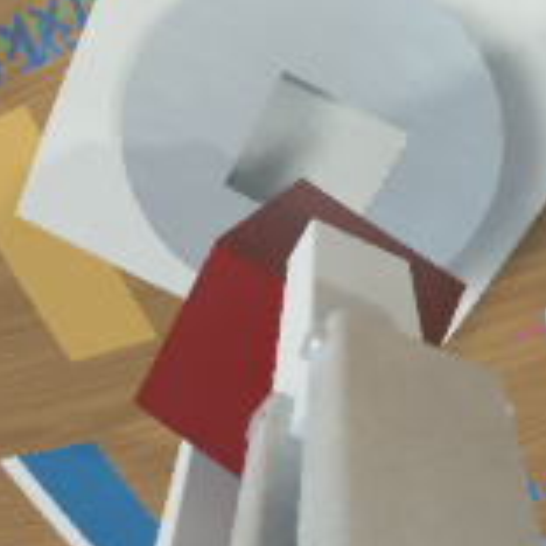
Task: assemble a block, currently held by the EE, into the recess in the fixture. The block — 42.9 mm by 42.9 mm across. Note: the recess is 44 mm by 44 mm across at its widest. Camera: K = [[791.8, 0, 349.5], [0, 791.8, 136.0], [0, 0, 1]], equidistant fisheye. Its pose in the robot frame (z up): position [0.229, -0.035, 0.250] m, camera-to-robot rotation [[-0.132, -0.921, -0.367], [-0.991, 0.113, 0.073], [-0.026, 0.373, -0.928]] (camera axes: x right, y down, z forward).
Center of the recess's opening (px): [314, 161]
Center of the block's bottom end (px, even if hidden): [338, 302]
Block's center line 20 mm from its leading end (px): [309, 340]
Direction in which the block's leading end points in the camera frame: [0.29, -0.20, 0.94]
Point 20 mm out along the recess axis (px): [310, 189]
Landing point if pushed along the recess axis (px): [348, 166]
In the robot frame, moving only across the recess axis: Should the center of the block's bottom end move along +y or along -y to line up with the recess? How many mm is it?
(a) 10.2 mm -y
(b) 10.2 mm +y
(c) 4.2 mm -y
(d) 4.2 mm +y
b
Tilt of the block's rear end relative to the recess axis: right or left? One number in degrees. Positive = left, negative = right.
+16.4
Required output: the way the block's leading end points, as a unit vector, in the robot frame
[-0.20, -0.24, -0.95]
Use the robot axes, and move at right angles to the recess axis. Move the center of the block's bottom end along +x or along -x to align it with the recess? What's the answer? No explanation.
+x
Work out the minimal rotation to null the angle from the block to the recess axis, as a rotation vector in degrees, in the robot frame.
[14, -11, 0]
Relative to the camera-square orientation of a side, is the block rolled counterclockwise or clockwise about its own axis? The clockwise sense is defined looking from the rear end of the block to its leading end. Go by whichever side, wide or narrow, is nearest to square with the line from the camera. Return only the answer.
Counterclockwise
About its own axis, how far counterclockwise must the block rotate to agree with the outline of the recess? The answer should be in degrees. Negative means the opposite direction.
0.0
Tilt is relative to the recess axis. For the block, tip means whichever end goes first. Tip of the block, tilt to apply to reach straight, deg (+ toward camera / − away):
7.8°
